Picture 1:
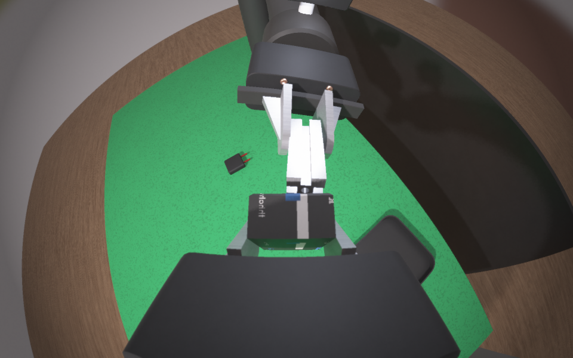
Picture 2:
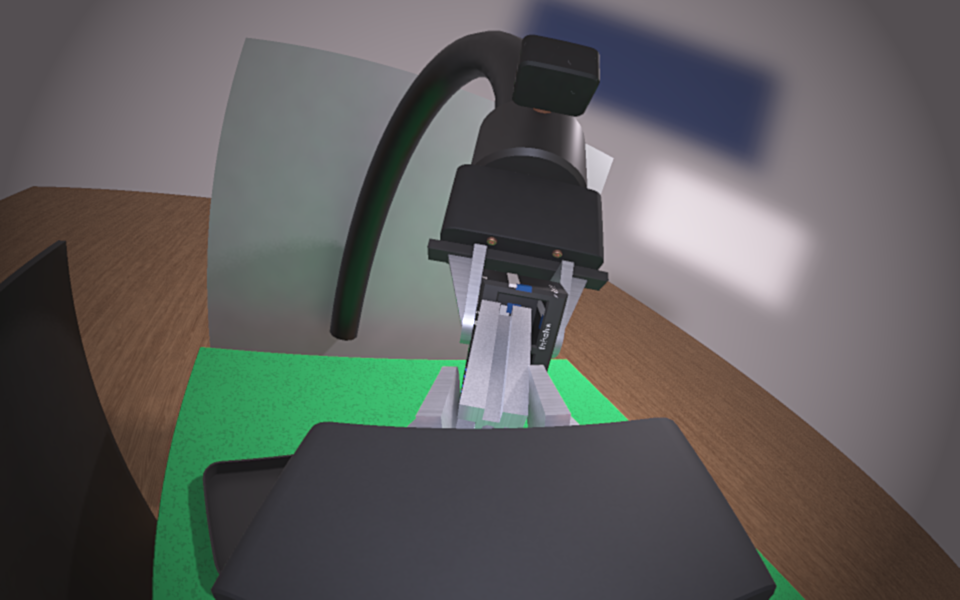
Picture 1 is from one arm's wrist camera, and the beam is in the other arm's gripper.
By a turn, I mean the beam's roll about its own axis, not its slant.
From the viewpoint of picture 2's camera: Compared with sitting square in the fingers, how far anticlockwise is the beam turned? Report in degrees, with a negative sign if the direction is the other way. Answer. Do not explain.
-9.4
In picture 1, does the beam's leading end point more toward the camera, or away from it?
Toward
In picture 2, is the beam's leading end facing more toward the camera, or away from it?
Away
